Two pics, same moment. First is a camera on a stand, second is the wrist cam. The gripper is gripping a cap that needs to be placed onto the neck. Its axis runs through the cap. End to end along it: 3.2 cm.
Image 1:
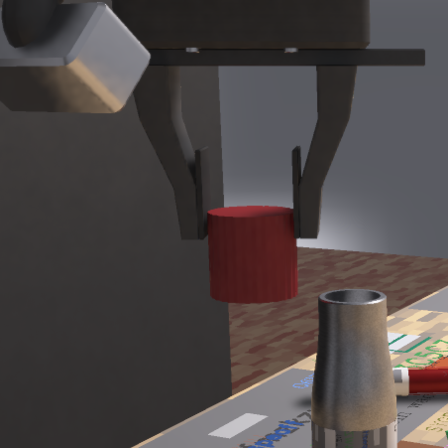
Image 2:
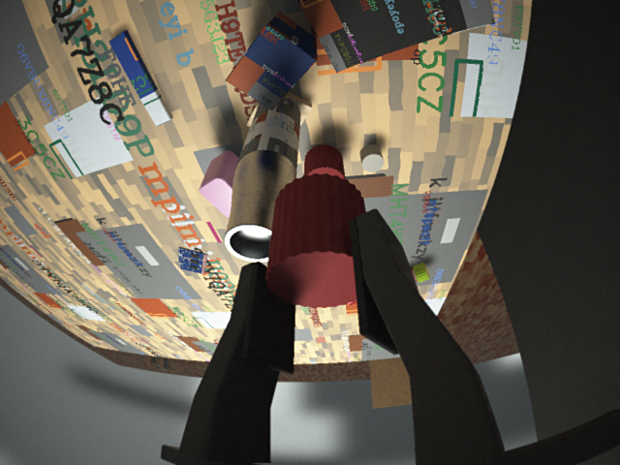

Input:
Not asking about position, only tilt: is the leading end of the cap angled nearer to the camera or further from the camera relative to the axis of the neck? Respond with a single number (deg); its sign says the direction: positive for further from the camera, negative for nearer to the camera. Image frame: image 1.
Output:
0
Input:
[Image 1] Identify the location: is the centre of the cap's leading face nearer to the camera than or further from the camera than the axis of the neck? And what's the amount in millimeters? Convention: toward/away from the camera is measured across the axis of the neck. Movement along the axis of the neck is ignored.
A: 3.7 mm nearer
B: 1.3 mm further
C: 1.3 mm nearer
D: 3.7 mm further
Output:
C
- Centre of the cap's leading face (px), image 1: (254, 294)
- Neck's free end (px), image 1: (352, 295)
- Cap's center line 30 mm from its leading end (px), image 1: (252, 215)
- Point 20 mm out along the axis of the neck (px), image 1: (351, 244)
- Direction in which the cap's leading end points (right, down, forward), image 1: [-0.01, 0.98, 0.22]
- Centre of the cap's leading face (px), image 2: (319, 208)
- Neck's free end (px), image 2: (253, 245)
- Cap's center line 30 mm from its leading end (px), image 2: (320, 279)
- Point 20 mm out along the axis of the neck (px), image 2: (247, 284)
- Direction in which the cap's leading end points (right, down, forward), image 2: [0.01, -0.76, 0.65]
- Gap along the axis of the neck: 1.8 mm
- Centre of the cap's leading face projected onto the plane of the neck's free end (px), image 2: (319, 205)
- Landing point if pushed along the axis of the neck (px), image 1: (254, 299)
